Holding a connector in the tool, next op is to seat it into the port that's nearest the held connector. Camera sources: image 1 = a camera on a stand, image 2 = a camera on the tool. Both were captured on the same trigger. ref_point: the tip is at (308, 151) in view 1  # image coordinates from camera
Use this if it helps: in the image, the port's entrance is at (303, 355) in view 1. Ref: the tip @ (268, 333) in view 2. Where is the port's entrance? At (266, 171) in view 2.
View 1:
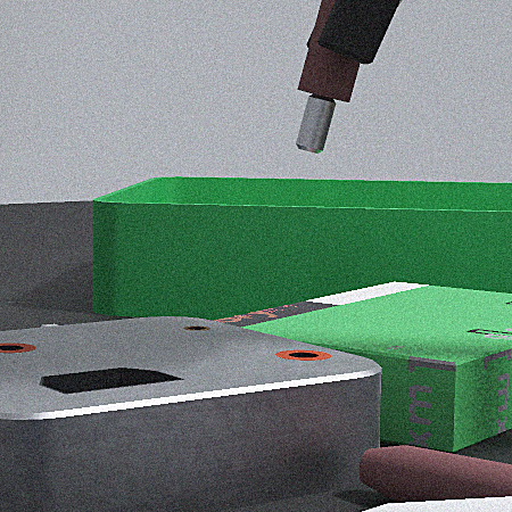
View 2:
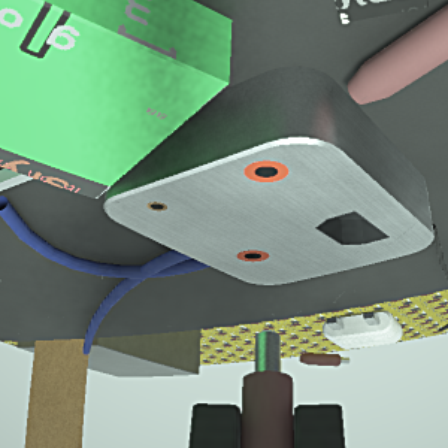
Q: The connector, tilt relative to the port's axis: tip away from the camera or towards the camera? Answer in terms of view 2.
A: Away

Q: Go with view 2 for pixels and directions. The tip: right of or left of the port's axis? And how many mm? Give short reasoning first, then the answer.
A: Tip at (268, 333), port at (266, 171)
Gap along the axis ≈ 40.2 mm
Pushed straight in, it lands at (266, 171)
Its miss has a component of 0.0 px right
Scale that way ≈ 4.1 px/mm
Offset = 0.0 / 4.1 = 0.0 mm
So: 0.0 mm
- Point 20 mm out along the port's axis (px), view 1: (305, 254)
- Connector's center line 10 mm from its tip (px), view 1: (321, 101)
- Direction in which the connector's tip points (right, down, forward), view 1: [-0.25, 0.96, 0.13]
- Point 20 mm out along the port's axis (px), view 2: (267, 248)
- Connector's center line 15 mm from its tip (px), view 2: (267, 397)
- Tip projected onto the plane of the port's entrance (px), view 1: (303, 355)
